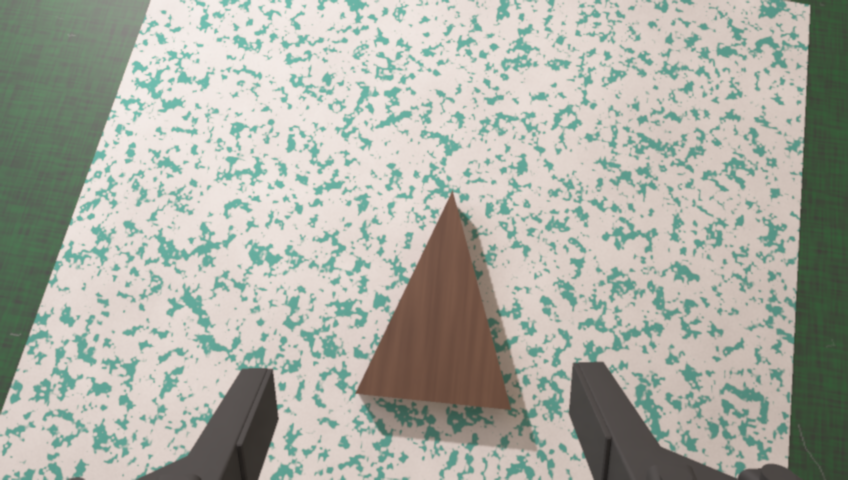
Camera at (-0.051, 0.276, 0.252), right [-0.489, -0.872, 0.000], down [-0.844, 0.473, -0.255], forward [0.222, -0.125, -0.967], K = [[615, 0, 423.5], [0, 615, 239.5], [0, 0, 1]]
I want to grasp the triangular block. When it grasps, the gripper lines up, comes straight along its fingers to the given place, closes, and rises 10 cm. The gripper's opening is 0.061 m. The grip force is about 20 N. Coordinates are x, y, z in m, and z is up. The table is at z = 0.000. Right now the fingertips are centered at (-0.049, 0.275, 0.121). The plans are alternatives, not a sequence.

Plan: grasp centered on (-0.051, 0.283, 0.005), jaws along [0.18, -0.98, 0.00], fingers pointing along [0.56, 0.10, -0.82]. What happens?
A finger hits the triangular block on the way in.

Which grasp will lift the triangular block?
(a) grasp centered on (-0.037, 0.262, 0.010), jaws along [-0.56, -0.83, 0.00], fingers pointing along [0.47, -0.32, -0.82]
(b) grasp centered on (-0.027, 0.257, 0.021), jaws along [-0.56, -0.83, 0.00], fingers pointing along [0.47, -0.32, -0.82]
(a)

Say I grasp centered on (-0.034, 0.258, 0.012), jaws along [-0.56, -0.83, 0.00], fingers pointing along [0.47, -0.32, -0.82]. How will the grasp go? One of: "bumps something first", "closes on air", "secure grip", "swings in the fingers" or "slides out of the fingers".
secure grip

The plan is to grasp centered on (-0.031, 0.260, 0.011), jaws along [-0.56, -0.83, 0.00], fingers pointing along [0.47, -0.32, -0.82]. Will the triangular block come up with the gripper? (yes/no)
yes

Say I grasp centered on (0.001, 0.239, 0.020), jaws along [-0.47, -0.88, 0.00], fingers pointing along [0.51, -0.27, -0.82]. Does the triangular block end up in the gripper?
No

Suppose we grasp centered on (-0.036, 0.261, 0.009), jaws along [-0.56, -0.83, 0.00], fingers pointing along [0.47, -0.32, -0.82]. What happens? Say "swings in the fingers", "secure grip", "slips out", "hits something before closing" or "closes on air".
secure grip
